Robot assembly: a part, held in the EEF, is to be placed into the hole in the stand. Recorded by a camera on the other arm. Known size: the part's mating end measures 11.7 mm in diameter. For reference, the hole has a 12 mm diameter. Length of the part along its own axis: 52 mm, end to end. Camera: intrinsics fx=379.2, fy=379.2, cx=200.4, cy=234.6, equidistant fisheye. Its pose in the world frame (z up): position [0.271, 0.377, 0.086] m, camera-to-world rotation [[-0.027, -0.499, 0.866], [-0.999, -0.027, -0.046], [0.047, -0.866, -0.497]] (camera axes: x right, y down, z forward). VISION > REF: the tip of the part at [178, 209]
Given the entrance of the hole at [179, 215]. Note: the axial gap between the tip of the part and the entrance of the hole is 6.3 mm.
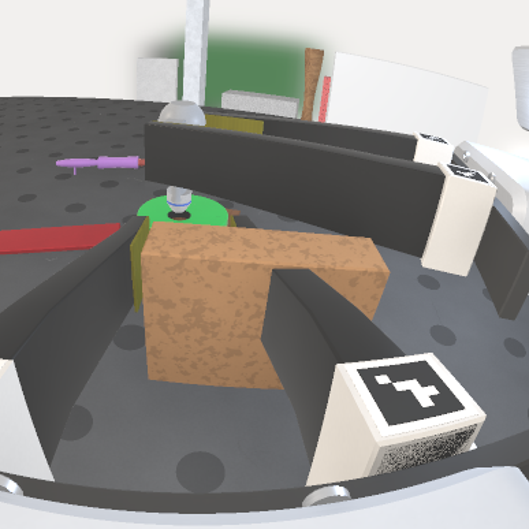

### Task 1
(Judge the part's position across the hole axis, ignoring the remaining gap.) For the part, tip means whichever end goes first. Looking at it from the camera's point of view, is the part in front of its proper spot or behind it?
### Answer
front
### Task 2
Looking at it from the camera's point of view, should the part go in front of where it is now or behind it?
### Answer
behind
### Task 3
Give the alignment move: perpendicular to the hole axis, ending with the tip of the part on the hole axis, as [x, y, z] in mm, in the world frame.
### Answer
[6.9, -0.3, 0.0]
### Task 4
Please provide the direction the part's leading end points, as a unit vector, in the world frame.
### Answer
[0.05, 0.01, -1.00]
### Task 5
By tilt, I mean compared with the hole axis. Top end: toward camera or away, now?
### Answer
toward
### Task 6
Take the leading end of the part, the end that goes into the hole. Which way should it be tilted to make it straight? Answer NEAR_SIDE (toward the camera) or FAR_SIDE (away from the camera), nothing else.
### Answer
NEAR_SIDE
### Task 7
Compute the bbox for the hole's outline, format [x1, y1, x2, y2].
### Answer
[167, 209, 190, 220]
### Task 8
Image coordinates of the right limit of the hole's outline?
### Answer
[191, 215]
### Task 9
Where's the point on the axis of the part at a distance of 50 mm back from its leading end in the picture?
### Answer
[182, 107]
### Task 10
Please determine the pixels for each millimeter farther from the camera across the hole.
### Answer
0.9
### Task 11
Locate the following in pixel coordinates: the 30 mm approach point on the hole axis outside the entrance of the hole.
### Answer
[180, 158]
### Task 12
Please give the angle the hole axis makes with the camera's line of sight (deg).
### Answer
63.1°
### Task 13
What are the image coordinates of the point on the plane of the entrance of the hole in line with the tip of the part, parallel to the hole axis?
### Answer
[178, 221]
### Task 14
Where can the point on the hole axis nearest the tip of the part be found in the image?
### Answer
[179, 203]
